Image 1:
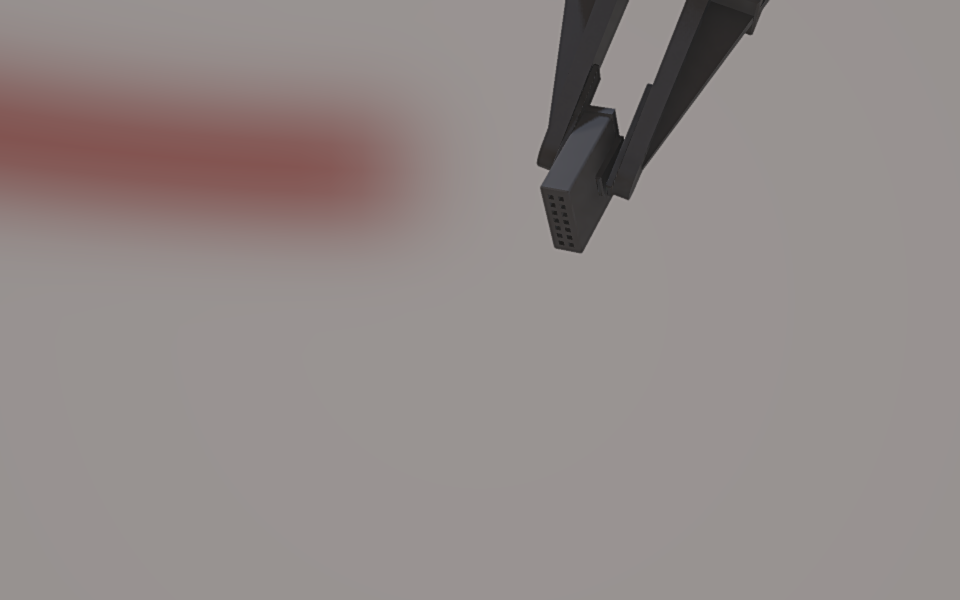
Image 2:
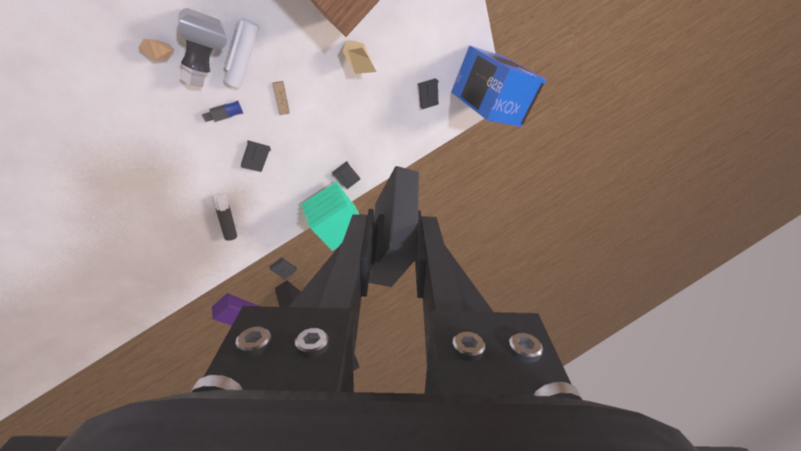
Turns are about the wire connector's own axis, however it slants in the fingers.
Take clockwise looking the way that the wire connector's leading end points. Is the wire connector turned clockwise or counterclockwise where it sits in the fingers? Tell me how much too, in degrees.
18 degrees clockwise

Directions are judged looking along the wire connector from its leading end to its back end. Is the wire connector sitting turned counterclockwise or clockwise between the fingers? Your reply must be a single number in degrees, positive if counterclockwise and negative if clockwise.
18

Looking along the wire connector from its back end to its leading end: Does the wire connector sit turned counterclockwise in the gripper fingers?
no

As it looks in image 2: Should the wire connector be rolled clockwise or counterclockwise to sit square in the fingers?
counterclockwise

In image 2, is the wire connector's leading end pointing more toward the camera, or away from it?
away
